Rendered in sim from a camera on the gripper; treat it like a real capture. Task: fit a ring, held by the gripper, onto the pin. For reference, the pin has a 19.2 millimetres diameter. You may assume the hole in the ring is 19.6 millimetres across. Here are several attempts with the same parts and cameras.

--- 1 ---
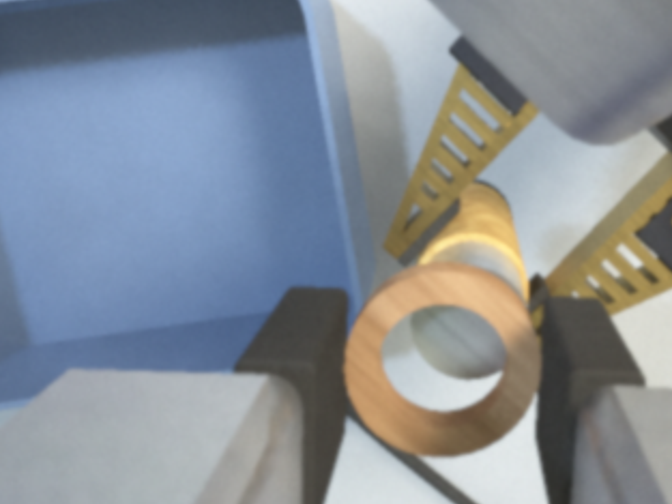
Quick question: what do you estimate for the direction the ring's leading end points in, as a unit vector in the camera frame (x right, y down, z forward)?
[-0.06, -0.21, 0.98]

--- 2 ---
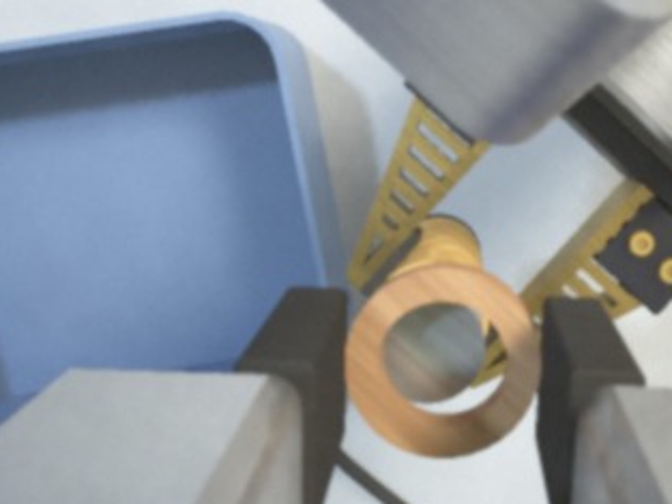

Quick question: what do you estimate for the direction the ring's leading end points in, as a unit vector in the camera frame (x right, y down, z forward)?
[-0.02, -0.14, 0.99]

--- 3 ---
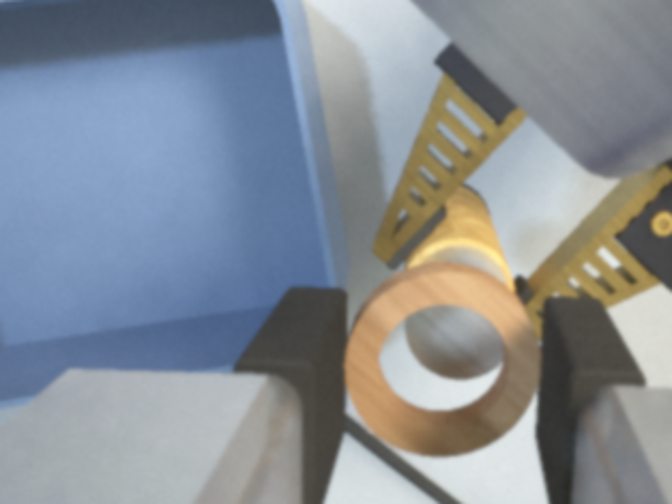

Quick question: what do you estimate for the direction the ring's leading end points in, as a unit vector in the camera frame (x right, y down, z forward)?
[-0.13, -0.22, 0.97]

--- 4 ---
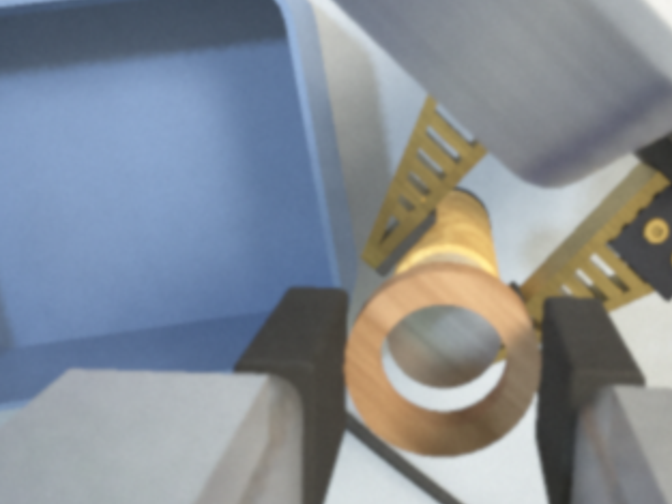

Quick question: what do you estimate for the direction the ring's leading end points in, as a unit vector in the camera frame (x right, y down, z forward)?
[-0.06, -0.21, 0.98]

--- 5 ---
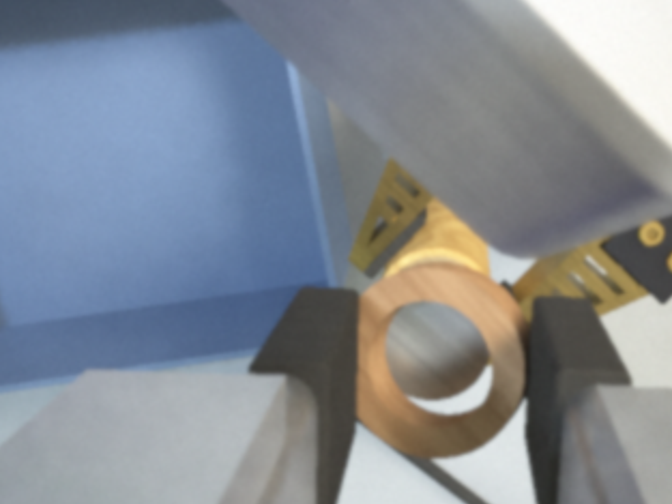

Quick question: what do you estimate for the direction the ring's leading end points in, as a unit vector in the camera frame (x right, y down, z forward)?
[0.24, -0.13, 0.96]
